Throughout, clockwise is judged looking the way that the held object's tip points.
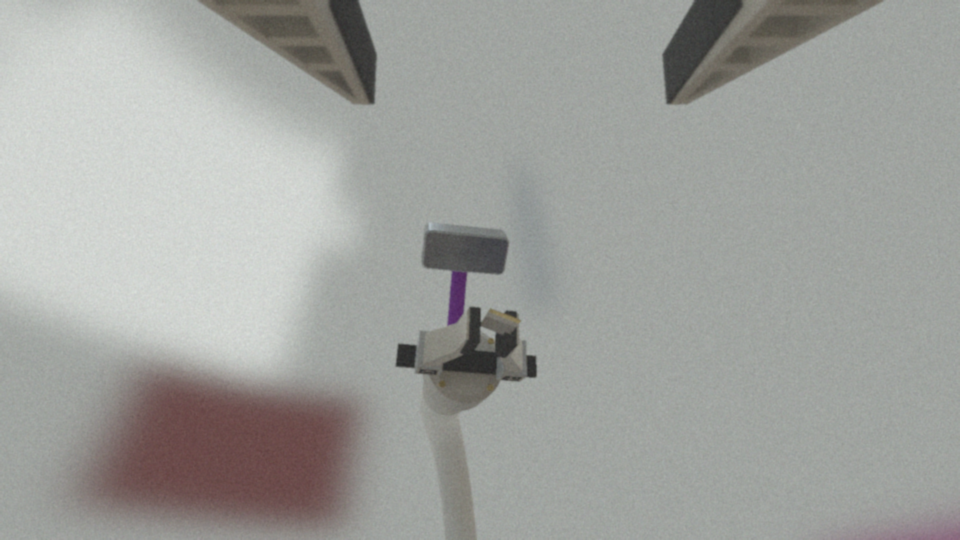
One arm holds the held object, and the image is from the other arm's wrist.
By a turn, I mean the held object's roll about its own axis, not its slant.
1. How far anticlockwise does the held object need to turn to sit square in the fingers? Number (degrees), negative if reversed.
-16
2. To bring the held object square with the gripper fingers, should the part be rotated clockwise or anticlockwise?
clockwise
